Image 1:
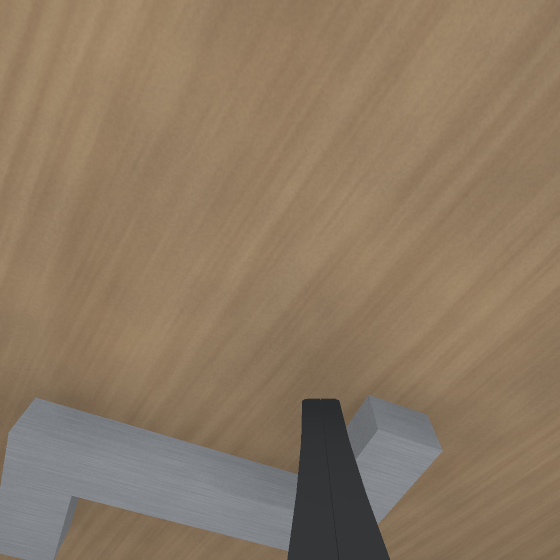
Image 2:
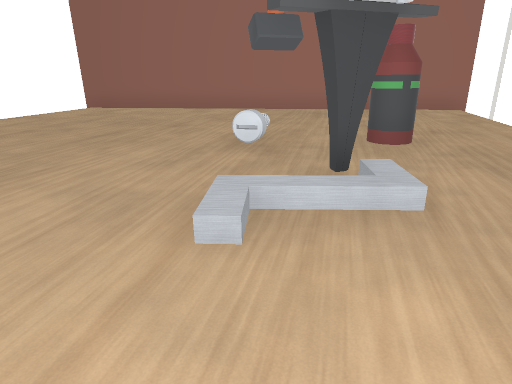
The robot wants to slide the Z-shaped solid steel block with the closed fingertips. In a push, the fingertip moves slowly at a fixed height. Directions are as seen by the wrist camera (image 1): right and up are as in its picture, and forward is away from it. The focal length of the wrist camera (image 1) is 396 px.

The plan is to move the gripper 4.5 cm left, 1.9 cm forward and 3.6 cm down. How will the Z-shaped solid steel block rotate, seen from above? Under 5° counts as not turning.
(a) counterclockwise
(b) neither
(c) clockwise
b
